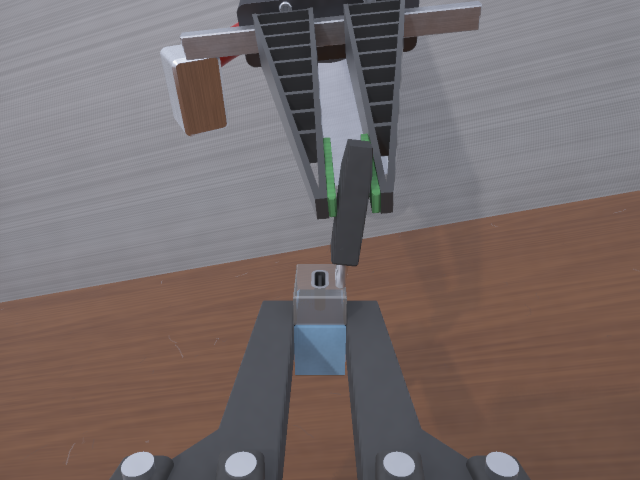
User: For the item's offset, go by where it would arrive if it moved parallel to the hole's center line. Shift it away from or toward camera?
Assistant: Away
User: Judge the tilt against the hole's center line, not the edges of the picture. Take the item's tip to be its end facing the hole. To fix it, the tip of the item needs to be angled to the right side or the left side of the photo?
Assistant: It needs to be angled to the right side.
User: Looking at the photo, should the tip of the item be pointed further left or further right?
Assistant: It should be pointed further right.
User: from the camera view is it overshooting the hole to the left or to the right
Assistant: to the right
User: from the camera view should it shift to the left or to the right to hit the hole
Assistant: to the left
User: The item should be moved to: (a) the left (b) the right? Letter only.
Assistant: a
